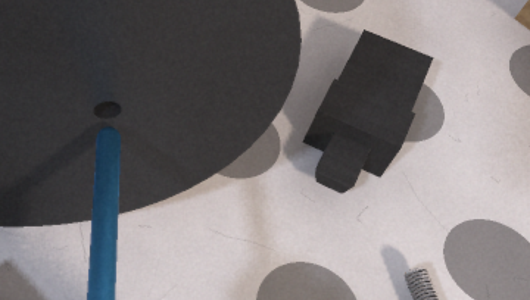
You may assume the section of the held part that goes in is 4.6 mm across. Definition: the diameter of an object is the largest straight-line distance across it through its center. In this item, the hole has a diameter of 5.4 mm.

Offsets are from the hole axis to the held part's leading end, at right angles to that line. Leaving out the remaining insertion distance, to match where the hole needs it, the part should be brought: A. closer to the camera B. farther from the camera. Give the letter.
A

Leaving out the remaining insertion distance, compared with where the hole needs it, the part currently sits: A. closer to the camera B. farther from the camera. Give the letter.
B

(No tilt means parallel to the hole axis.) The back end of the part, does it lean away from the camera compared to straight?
No

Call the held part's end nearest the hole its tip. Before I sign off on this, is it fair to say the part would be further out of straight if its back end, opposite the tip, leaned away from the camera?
No

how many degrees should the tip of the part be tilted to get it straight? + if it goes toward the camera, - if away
+5.8°

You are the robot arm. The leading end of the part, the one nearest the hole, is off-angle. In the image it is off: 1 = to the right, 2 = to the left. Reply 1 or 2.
1

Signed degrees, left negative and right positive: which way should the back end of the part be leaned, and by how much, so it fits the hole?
+5.8°

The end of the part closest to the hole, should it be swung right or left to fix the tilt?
It should be swung left.
